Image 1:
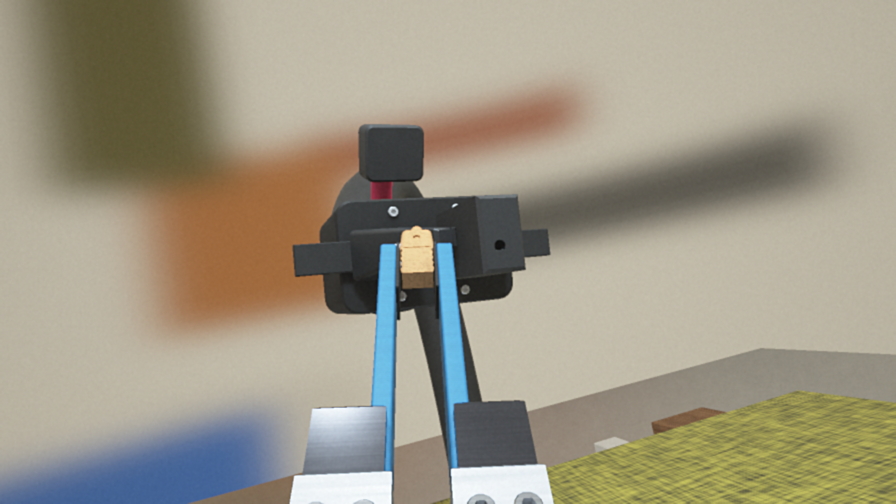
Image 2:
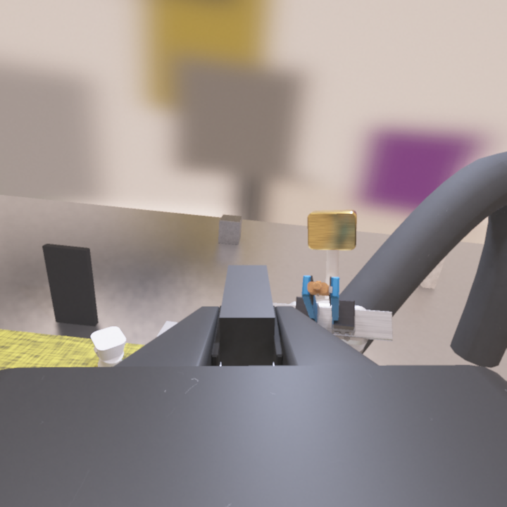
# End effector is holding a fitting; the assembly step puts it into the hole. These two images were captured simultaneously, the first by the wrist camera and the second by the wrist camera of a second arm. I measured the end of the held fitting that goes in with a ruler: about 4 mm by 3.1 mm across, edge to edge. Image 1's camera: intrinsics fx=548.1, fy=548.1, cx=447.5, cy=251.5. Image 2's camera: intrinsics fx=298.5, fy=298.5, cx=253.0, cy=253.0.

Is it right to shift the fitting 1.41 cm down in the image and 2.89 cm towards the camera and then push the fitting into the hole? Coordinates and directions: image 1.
Not yet. That move goes the wrong way. Tilt the fitting's tail end 23° up in the image and 25° away from the camera, pivoting on its tip. Move the fitting 1.41 cm down in the image and 2.89 cm away from the camera. Then guide it straight in.
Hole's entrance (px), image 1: (500, 245)
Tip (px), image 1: (416, 231)
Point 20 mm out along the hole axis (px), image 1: (526, 239)
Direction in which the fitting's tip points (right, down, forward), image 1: [-0.06, -0.41, 0.91]
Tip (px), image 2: (316, 286)
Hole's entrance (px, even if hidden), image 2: (250, 301)
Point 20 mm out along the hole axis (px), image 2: (250, 283)
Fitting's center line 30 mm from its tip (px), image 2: (320, 290)
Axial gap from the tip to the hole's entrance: 0.16 cm
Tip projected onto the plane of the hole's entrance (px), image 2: (317, 288)
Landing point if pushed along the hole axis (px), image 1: (415, 232)
